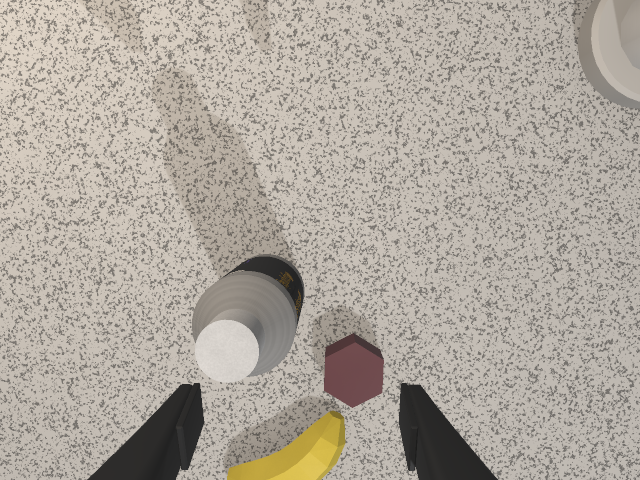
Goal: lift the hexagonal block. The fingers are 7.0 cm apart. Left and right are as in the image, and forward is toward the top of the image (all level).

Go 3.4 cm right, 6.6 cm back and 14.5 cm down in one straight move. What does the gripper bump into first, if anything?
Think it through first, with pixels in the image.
Path of the gripper's tip: [300, 402] to [365, 409]
Height above the table: 17.9 cm to 3.4 cm
Nothing is in the way.
Answer: Nothing
